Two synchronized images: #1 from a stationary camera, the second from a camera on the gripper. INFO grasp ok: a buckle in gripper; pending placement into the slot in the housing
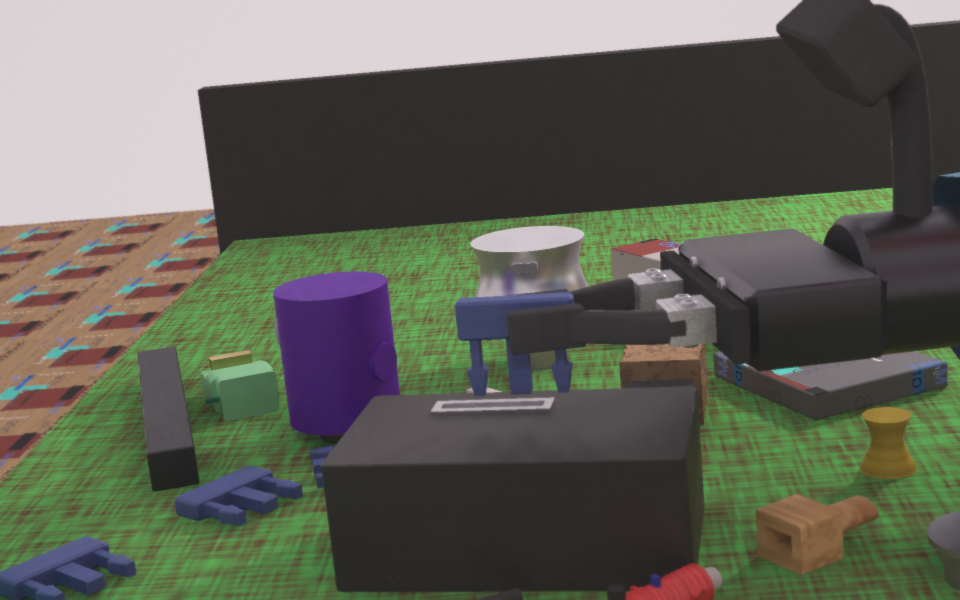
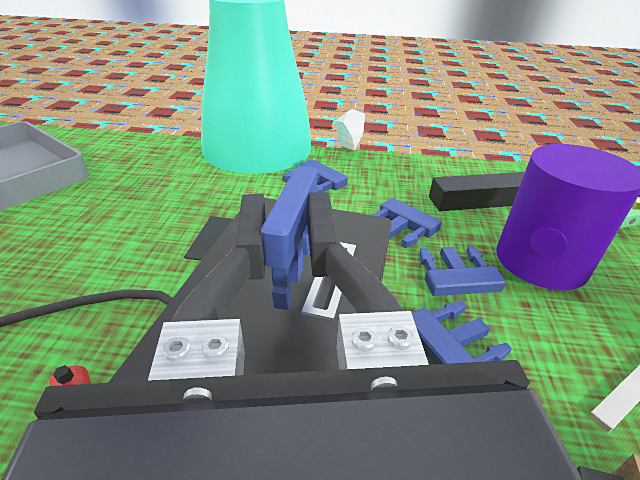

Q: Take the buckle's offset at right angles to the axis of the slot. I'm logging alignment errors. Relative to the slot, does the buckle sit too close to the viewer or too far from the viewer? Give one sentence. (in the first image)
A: It sits too close to the viewer.

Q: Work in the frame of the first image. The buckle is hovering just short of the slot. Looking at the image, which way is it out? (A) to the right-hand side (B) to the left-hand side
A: A

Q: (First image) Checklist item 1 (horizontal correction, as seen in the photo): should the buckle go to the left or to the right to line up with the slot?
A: Left

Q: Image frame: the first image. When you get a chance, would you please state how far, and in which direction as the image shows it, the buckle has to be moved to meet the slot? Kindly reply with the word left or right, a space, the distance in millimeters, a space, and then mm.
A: left 11.1 mm
